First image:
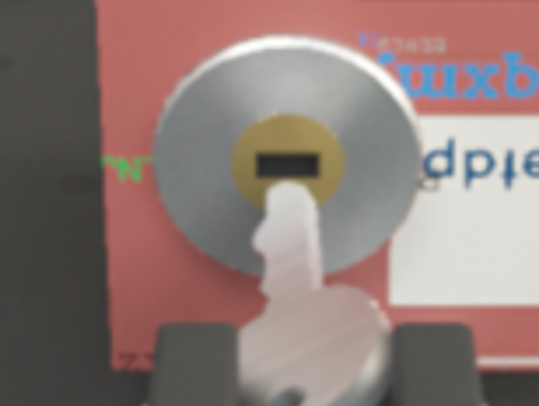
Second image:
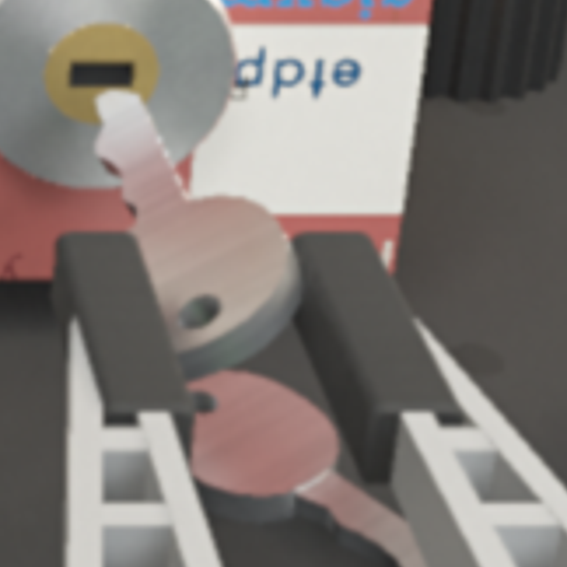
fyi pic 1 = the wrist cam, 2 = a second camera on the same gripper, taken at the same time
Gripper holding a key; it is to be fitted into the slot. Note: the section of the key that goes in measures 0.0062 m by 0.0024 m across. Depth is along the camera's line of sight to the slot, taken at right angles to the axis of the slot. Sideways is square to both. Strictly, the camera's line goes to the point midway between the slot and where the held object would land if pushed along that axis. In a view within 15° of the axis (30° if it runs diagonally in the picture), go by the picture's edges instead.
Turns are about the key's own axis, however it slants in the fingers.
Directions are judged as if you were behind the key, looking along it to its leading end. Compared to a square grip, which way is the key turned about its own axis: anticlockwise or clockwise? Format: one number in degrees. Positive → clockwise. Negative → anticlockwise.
-30

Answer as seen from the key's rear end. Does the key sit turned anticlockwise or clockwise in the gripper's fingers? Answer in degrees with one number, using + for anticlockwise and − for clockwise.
30

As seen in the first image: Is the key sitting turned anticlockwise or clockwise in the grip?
anticlockwise

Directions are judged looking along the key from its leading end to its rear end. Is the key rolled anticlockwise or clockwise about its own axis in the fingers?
clockwise
